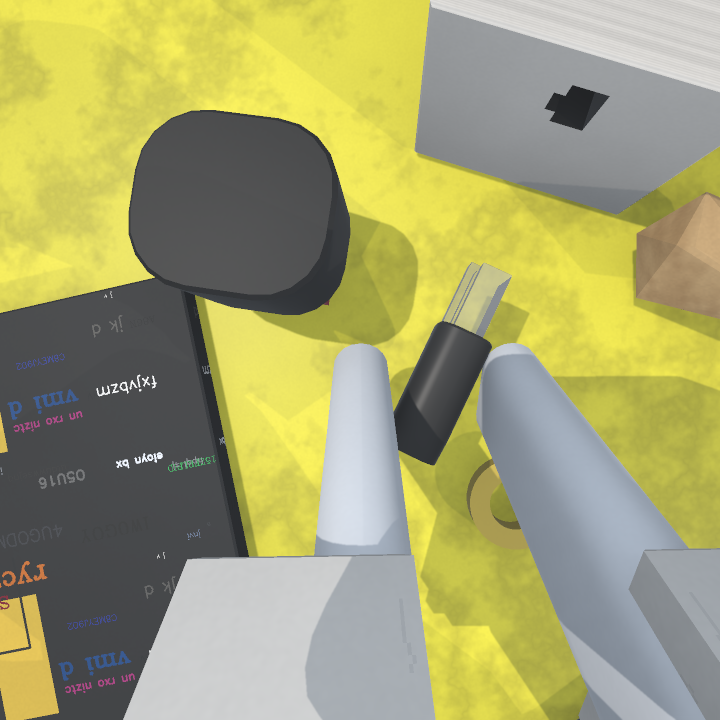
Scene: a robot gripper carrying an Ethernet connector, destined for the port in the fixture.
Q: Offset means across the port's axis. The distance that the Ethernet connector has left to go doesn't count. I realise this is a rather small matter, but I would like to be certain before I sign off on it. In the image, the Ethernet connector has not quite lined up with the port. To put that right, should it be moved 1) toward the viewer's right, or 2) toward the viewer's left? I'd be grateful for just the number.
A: 1
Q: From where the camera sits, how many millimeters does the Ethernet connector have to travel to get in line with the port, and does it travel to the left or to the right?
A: 5.9 mm, to the right
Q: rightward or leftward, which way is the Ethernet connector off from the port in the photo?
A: leftward
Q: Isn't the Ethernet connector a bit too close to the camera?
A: No
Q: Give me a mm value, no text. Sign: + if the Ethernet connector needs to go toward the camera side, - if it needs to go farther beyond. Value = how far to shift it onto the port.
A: 13.5
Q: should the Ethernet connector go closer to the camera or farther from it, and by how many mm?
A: closer to the camera, 13.5 mm
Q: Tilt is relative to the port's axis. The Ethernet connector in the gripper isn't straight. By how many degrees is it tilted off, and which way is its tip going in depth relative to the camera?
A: 2.8°, tip away from the camera
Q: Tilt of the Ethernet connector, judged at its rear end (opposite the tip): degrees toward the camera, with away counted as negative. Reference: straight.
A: 2.8°
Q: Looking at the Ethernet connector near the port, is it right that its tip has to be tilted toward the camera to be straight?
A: Yes
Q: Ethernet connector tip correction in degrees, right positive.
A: -6.7
